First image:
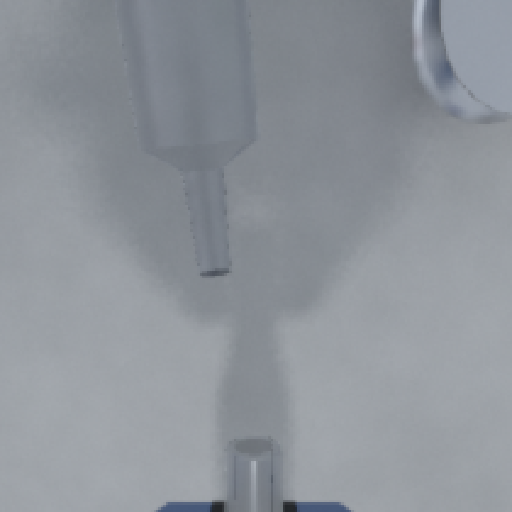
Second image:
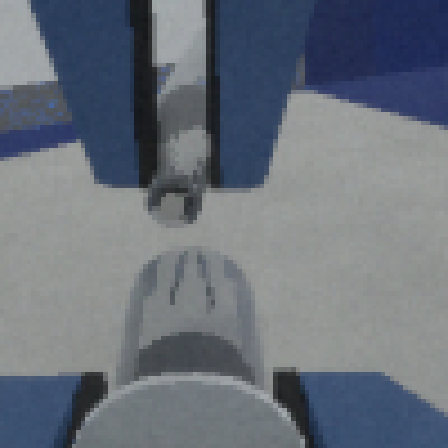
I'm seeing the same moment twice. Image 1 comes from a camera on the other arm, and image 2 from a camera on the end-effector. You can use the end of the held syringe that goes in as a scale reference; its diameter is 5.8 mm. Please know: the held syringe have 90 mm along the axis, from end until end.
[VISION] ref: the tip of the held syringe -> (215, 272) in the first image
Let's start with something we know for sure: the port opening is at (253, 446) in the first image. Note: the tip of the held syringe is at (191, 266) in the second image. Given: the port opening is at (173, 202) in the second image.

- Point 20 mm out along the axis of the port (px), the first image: (253, 326)
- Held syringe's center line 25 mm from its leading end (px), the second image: (191, 331)
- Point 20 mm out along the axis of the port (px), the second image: (159, 243)
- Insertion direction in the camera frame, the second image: [0.08, -0.37, 0.93]
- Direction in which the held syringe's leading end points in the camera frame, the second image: [-0.01, -0.32, 0.95]
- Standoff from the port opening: 28 mm
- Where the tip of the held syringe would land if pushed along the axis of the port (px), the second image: (206, 206)
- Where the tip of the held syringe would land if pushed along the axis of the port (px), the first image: (220, 444)
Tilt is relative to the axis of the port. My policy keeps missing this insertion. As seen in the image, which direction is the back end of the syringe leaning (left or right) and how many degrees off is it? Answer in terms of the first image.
Left, 5 degrees
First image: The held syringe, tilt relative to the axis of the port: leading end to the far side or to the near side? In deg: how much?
Far side, 3°
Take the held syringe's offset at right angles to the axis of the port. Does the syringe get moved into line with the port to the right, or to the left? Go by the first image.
right
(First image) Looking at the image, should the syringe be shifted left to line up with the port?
No
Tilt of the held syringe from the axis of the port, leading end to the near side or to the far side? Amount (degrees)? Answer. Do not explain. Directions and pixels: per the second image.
Far side, 4°
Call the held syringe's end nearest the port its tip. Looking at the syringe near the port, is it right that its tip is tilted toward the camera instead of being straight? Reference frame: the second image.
No
